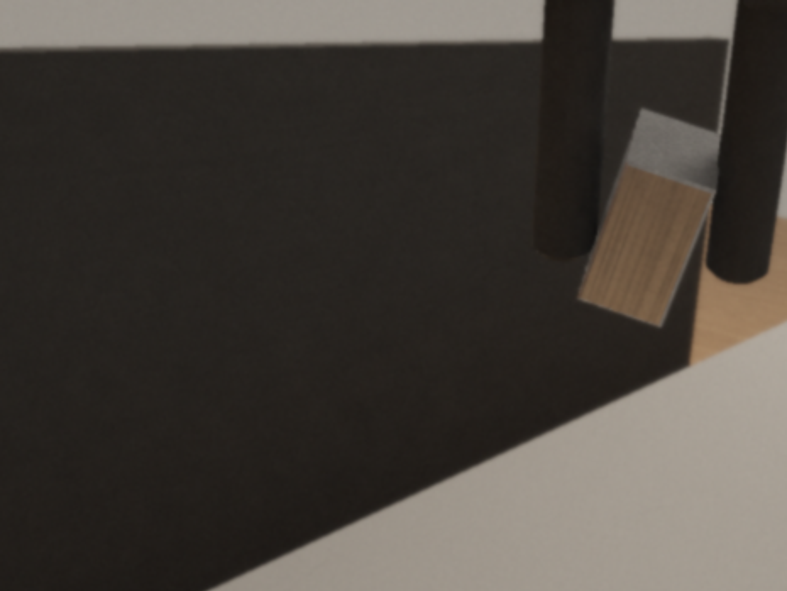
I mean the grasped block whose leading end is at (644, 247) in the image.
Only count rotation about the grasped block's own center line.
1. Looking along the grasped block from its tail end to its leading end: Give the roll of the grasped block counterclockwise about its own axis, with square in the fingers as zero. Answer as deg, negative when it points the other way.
14
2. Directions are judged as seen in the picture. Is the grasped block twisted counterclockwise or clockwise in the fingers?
clockwise
